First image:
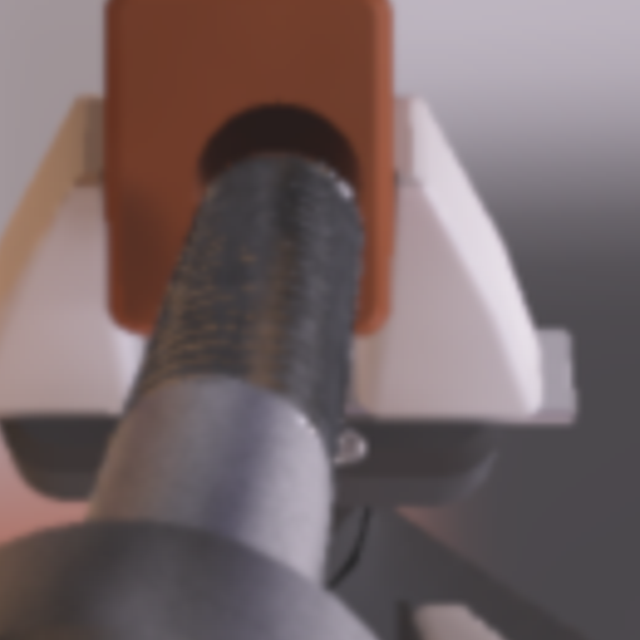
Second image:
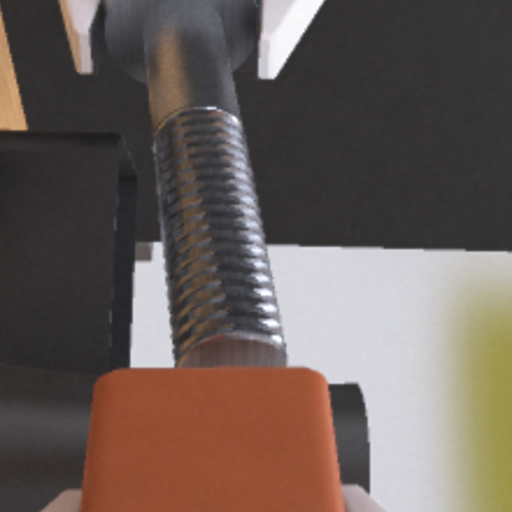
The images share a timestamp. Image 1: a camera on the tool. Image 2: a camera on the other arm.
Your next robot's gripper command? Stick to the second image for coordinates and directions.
Tilt the grasped screw's back end 5.9 degrees right and 6.4 degrees away from the camera, pivoting on its tip. Shift the grasped screw 2.5 mm away from the camera. Then slide it straight in.

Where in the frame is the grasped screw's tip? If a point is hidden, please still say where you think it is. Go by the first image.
(279, 231)

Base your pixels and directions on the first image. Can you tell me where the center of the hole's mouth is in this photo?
(278, 185)

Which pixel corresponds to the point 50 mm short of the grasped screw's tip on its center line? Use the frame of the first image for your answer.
(228, 442)

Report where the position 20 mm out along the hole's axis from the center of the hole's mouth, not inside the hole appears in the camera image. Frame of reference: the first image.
(281, 231)

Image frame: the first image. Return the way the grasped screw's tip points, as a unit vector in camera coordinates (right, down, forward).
[0.15, -0.18, 0.97]

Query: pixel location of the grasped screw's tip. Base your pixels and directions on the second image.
(232, 370)

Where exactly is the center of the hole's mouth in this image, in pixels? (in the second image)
(234, 435)

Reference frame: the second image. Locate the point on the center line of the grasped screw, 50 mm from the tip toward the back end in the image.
(202, 163)

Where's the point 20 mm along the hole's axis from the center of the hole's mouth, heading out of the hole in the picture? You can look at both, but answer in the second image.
(231, 338)

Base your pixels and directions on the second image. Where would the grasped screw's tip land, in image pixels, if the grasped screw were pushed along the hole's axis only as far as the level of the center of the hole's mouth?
(233, 425)

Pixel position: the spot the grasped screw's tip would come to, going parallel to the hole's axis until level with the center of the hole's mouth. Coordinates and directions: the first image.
(277, 206)
